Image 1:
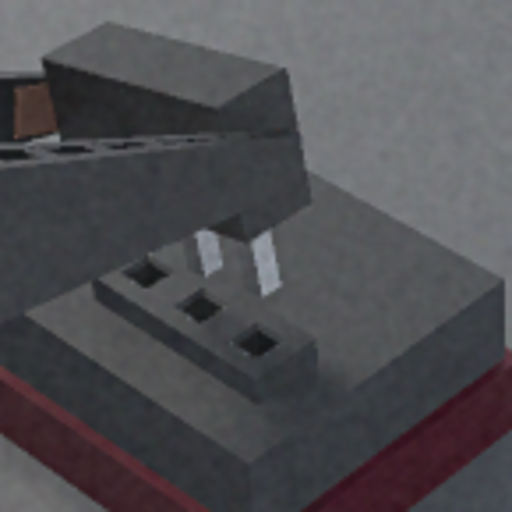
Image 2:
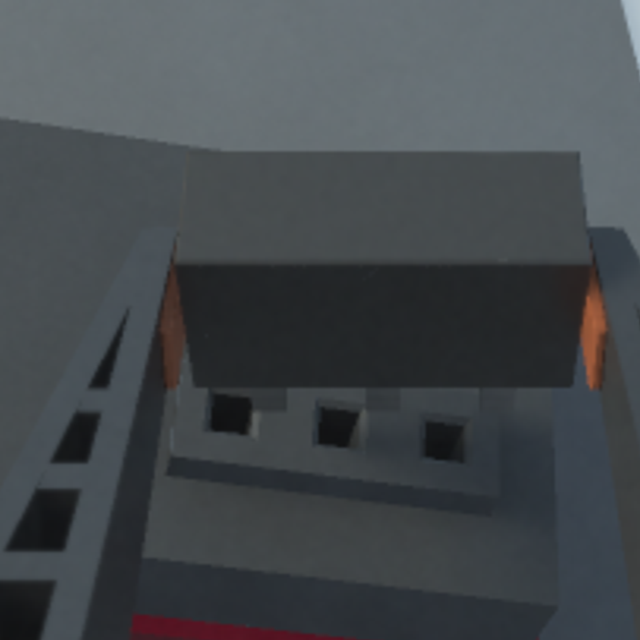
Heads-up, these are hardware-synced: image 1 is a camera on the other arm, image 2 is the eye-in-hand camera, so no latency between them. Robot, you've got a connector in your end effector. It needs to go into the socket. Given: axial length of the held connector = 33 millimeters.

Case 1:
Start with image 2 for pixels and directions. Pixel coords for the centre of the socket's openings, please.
(340, 425)
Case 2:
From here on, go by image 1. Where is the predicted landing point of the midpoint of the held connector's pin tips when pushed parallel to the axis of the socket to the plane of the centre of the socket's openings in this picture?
(211, 317)
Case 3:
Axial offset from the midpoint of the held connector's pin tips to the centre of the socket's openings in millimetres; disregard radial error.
9.2 mm
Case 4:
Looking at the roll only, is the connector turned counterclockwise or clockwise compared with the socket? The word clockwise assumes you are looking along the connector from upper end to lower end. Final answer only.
Counterclockwise
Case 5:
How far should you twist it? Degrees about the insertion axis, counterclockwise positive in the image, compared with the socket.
-2
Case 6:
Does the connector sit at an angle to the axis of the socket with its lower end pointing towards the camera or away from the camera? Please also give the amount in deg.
10° towards
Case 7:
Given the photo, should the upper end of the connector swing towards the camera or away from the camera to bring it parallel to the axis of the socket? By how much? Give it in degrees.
10° towards
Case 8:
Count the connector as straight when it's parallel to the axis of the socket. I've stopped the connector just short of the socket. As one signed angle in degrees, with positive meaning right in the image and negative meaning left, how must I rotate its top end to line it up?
5°
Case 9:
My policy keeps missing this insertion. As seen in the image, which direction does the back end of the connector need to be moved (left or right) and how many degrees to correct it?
Right, 5 degrees
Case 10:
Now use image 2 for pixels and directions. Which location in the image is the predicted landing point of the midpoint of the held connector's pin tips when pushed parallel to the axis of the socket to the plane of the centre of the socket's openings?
(367, 435)
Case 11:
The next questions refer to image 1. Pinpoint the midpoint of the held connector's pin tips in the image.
(205, 268)
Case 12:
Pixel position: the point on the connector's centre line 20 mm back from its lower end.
(178, 145)
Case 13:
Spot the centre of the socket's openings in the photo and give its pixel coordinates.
(201, 305)
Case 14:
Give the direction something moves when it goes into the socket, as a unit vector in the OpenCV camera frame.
[0.03, 0.77, 0.64]
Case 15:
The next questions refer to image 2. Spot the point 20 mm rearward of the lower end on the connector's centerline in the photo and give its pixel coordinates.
(383, 287)
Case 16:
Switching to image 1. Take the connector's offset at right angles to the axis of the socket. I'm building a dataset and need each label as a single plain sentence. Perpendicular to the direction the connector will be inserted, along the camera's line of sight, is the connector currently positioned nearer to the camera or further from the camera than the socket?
It is positioned nearer to the camera.
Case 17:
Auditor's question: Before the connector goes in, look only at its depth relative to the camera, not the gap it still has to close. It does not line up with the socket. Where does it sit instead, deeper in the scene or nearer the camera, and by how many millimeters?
Nearer the camera, 2.9 mm
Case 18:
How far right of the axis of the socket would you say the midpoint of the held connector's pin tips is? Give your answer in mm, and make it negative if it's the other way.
1.3
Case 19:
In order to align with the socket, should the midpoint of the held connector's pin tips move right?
No
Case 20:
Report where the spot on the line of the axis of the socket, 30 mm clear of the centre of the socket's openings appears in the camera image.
(181, 140)
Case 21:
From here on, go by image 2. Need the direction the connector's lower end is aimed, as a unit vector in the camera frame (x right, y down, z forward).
[0.00, 0.70, 0.72]
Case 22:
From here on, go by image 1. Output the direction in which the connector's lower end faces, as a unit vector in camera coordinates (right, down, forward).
[0.14, 0.85, 0.50]
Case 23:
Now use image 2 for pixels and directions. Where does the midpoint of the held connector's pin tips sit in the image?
(383, 395)
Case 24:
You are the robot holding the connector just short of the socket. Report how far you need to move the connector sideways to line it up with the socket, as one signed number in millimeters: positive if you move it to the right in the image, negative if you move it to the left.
-3.2 mm
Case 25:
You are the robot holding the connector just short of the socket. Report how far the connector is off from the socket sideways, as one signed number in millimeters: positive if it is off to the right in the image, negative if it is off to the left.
+3.2 mm
